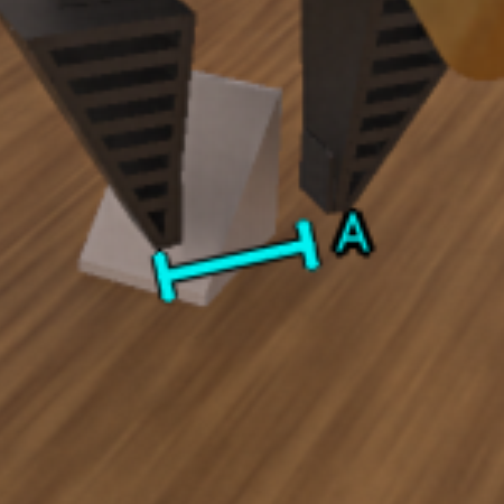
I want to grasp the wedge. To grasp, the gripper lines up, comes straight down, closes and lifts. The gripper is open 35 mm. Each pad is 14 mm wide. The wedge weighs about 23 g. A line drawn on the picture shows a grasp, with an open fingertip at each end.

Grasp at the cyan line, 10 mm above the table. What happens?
It slips out of the fingers as they lift.
